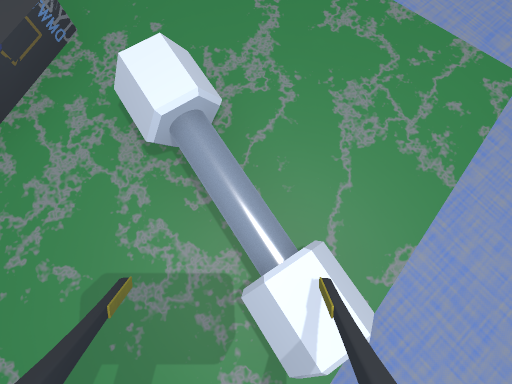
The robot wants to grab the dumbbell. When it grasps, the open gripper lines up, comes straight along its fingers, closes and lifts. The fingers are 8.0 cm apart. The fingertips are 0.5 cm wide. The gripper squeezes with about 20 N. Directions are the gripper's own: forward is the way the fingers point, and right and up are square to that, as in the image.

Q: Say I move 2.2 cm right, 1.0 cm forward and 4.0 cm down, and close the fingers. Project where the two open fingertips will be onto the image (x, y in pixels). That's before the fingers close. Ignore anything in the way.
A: (192, 345) and (355, 345)

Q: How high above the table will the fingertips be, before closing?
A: 2.6 cm

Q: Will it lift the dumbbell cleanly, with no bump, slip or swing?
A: No.
